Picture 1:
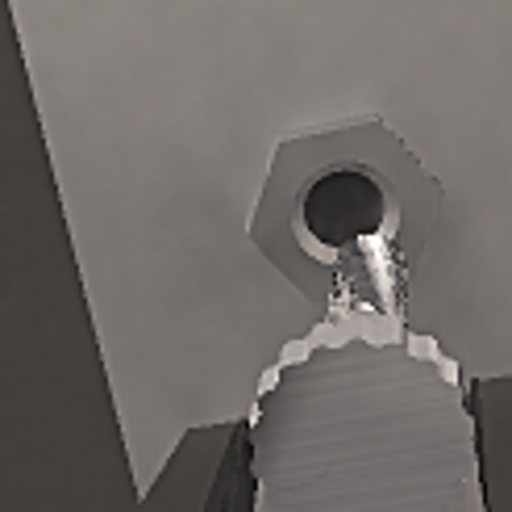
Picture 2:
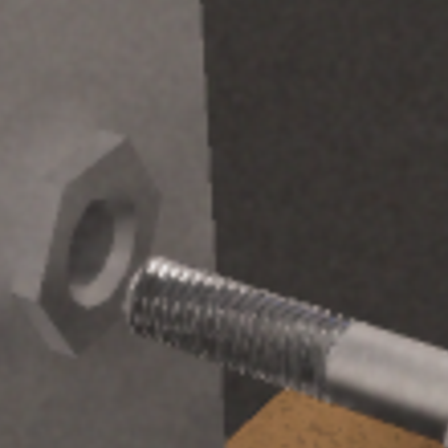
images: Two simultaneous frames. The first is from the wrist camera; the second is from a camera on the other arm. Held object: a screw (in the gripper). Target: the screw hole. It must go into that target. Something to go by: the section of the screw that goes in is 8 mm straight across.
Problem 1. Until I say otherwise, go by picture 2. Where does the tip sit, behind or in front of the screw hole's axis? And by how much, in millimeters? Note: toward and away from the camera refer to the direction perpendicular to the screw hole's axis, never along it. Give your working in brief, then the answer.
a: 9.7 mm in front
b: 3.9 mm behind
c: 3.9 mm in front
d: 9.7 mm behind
Picture 2: tip at (149, 295), screw hole at (102, 247)
Picture 1: tip at (369, 267), screw hole at (345, 214)
Let g be the gap along the axis, d the offset away from picture 2's camera, and s the offset downward in picture 2
s ≈ 3.1 mm
In picture 2 it looks 5.7 mm out along the axis: 0.86 g + 0.51 d = 5.7
In picture 1 it looks 0.7 mm across the axis (right is positive): 0.72 d - 0.69 s = 0.7
Solving: g = 4.3 mm, d = 3.9 mm
So: b
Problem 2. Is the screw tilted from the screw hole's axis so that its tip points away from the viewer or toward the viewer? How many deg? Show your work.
Tip at (149, 295)
30 mm back along its center line: (403, 382)
If it were straight, that would be at (425, 381)
The difference has a component of 18.5 px toward the viewer
At about 4.53 px/mm, that's 18.5 / 4.53 = 4.1 mm
Its tail end leans asin(4.1 / 30) = 8° that way, so its tip points away from the viewer
So: 8° away
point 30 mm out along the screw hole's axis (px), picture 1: (380, 322)
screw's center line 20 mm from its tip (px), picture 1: (367, 334)
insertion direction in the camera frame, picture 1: [-0.11, -0.40, 0.91]
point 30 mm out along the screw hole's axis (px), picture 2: (375, 329)
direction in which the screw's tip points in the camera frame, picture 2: [-0.75, -0.13, 0.65]
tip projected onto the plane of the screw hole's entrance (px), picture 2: (112, 283)
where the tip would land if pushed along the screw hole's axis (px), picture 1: (365, 253)
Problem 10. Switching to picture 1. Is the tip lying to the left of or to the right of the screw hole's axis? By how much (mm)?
0.6 mm right
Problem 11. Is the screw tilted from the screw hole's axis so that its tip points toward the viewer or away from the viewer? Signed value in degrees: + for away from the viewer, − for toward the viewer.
+5
